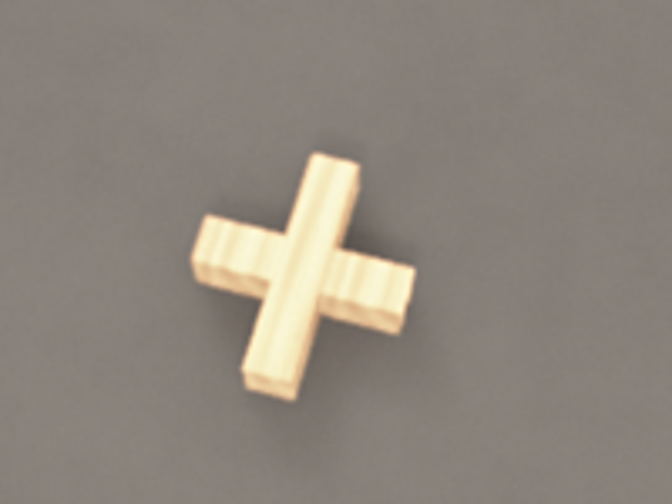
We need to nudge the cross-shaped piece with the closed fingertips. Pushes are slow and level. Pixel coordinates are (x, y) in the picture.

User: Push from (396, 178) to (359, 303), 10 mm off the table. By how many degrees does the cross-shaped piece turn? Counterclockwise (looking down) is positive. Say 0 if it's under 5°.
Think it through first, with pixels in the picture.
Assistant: In the picture, it goes mostly down.
The center of mass is at (303, 275).
The push's line passes right of the center of mass.
Pushing down, right of the center of mass, turns it clockwise.
Answer: -27
